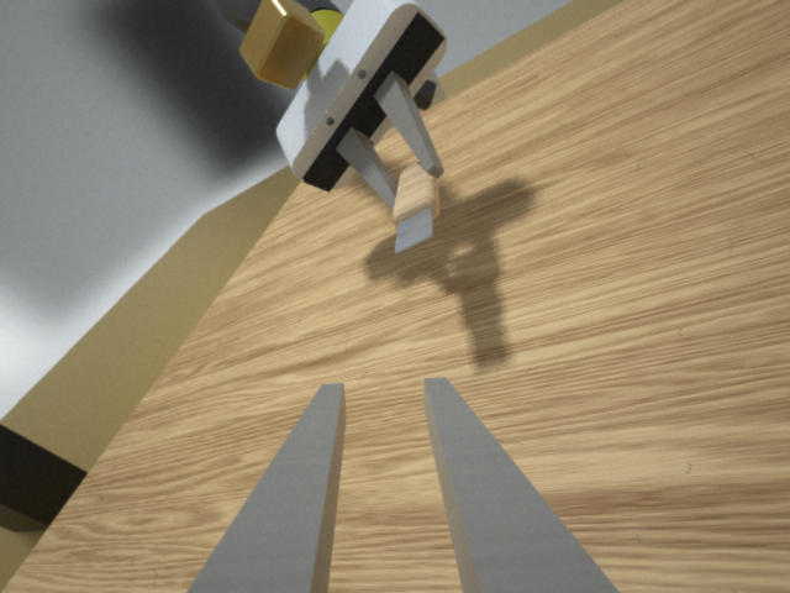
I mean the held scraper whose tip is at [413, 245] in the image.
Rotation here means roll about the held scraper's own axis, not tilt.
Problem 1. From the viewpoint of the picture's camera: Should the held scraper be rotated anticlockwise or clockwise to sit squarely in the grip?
anticlockwise
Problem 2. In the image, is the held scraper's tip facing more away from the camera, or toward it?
toward
